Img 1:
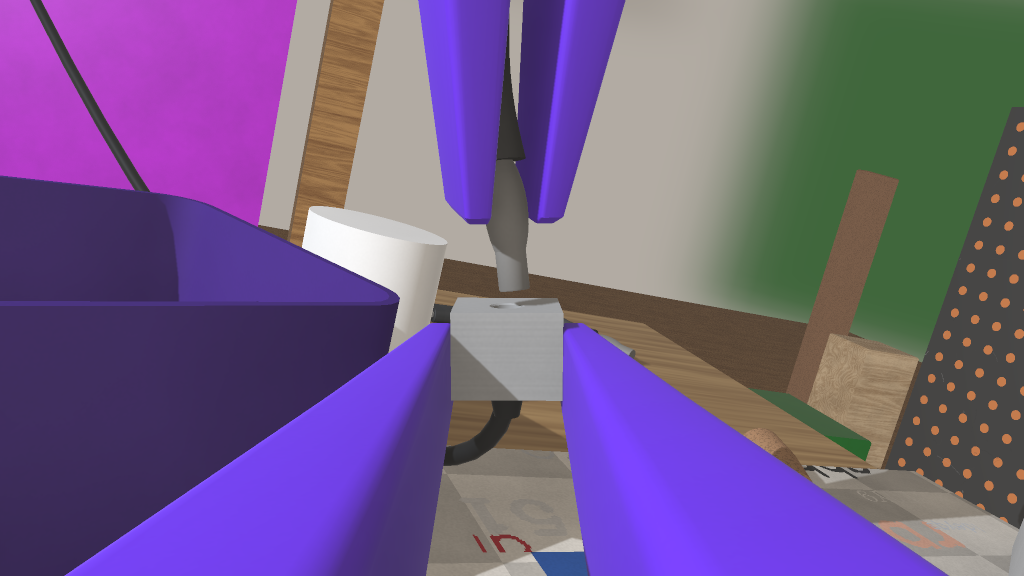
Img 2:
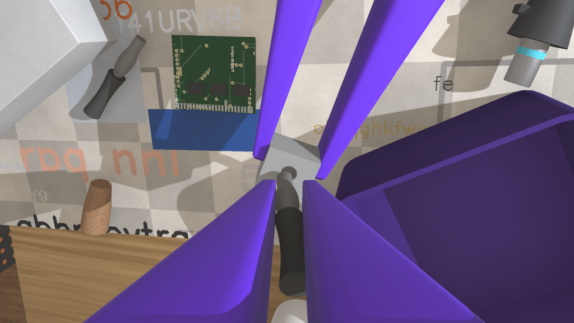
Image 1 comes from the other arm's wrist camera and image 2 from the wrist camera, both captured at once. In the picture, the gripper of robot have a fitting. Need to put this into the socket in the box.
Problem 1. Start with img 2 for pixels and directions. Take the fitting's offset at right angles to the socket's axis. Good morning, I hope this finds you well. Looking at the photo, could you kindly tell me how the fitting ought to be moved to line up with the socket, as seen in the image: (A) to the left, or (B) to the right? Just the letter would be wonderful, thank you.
B
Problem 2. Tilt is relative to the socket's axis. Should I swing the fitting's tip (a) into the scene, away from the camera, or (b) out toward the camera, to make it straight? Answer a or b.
a
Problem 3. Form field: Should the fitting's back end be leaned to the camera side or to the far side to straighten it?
The back end should be leaned 5.6° to the camera side.
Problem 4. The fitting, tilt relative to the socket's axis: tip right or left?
Left
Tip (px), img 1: (514, 289)
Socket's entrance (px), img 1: (506, 305)
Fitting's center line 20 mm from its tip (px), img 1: (504, 197)
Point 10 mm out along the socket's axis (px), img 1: (506, 260)
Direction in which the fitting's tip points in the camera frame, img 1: [0.11, 0.99, 0.07]
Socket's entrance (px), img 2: (288, 173)
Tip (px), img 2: (284, 177)
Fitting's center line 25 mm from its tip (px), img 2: (288, 213)
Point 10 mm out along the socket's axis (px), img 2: (288, 184)
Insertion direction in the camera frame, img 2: [0.02, -0.43, 0.90]
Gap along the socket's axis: 3.4 mm
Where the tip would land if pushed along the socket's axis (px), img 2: (284, 173)
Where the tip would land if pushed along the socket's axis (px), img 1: (514, 305)
